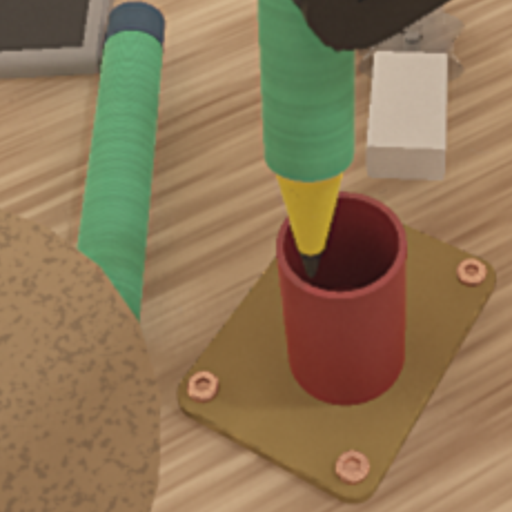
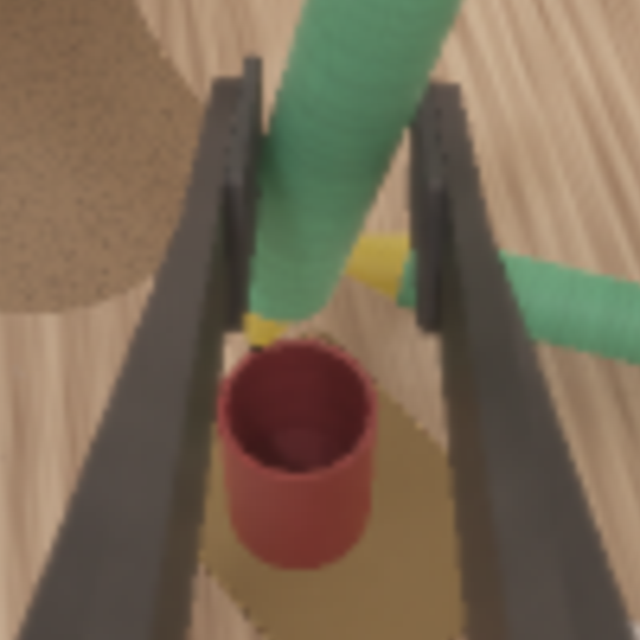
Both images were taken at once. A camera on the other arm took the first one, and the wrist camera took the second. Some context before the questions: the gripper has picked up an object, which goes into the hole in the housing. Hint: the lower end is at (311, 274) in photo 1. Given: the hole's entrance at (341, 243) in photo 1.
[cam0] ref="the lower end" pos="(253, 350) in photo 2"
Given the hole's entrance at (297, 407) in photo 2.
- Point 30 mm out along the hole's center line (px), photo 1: (336, 138)
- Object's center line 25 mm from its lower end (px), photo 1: (309, 166)
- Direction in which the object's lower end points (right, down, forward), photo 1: [-0.02, 0.83, 0.55]
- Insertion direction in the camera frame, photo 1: [0.01, 0.71, 0.71]
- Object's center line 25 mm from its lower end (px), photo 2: (279, 280)
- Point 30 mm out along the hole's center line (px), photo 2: (296, 308)
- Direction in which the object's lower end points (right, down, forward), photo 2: [-0.19, 0.60, 0.78]
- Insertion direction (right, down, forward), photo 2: [-0.01, 0.68, 0.73]
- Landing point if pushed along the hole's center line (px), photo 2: (253, 361)
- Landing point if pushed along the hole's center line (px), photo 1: (312, 284)
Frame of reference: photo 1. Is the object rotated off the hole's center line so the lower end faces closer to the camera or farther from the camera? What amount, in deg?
11° closer
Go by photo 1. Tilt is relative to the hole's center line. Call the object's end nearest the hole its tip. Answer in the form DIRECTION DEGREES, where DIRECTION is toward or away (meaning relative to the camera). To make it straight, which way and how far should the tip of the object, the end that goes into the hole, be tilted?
away 11
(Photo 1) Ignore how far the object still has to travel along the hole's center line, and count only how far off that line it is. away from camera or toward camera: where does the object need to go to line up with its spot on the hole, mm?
away from camera, 9 mm
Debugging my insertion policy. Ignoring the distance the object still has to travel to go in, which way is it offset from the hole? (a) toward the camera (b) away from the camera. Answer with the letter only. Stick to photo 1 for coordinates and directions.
a
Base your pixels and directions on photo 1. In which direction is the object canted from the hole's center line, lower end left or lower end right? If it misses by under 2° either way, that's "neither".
Left
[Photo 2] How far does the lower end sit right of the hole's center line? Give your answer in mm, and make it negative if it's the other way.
-6
